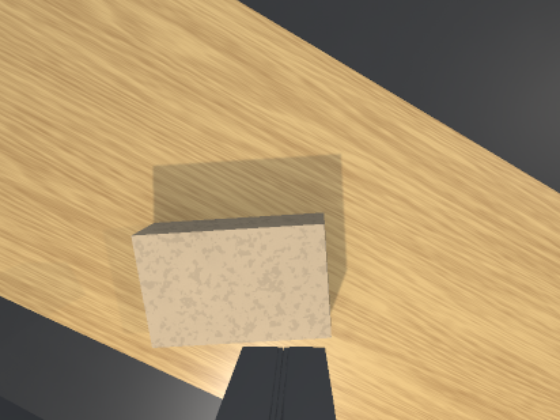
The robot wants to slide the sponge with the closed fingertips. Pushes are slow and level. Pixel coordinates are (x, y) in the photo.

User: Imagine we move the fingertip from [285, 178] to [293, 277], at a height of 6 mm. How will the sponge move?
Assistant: It slides, and turns clockwise by about 40° (seen from above).
